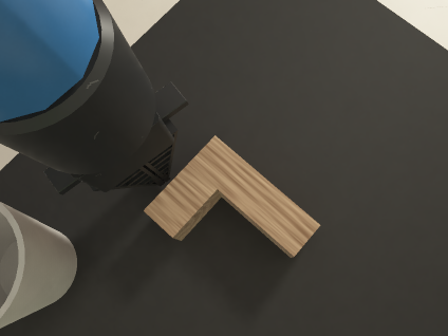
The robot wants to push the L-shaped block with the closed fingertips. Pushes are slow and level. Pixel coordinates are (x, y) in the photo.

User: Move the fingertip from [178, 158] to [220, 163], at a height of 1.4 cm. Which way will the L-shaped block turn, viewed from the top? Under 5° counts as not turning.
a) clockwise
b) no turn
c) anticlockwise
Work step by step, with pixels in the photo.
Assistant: In the photo, it goes mostly right.
The center of mass is at [232, 199].
The push's line passes above the center of mass.
Pushing right, above the center of mass, turns it clockwise.
Answer: a
